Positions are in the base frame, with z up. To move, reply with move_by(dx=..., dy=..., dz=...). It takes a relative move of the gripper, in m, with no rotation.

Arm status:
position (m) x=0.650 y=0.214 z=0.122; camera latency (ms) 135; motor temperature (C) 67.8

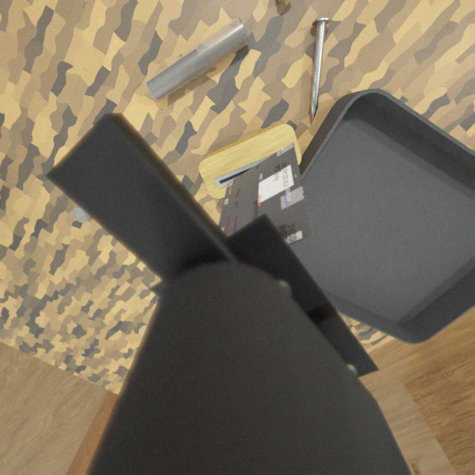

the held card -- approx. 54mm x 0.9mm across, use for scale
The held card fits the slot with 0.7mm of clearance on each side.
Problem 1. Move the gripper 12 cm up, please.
move_by(dx=0.000, dy=0.000, dz=0.120)
